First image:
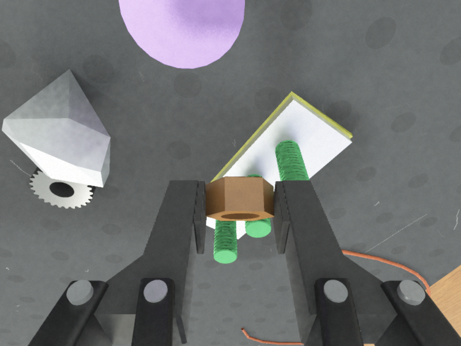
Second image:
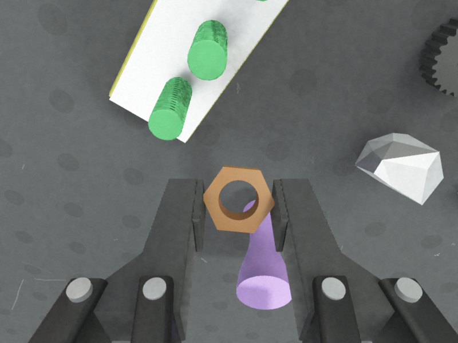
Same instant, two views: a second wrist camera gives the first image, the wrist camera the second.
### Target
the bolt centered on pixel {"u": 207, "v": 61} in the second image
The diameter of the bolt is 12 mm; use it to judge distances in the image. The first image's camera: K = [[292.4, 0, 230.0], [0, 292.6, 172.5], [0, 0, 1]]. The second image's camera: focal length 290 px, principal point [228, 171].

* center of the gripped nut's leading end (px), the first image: [239, 184]
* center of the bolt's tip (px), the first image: [258, 230]
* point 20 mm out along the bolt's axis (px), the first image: [261, 270]
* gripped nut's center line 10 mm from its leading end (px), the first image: [240, 215]
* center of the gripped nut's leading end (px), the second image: [237, 195]
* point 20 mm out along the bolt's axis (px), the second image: [201, 86]
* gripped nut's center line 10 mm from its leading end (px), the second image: [238, 200]
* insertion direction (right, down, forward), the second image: [0.00, -0.60, 0.80]
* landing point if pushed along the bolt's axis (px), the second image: [237, 170]
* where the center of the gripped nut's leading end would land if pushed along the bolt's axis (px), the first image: [238, 159]
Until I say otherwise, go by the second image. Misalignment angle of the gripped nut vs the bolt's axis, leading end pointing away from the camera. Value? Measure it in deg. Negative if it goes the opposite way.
32
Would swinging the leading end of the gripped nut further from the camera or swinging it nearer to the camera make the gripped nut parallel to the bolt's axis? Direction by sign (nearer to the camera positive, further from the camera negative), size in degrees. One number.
32
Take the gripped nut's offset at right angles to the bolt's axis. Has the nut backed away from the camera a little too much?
Yes
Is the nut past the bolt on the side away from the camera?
Yes
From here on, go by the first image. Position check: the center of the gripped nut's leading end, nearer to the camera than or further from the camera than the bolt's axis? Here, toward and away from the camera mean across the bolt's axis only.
nearer
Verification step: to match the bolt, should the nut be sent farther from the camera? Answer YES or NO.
YES
